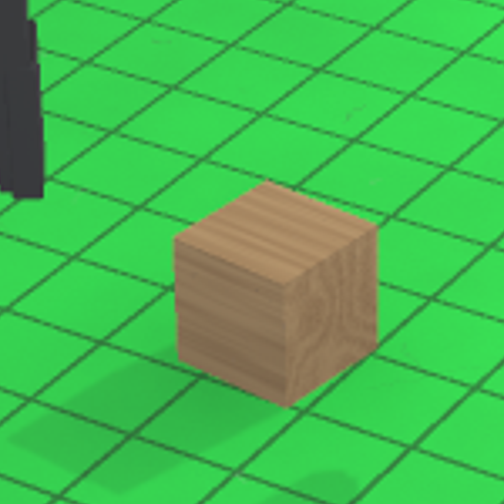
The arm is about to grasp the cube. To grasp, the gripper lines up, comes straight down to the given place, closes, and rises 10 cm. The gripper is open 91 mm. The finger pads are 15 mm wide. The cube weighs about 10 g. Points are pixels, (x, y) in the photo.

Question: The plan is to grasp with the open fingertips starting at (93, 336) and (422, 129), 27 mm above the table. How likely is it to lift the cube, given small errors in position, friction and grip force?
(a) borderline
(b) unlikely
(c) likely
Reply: a
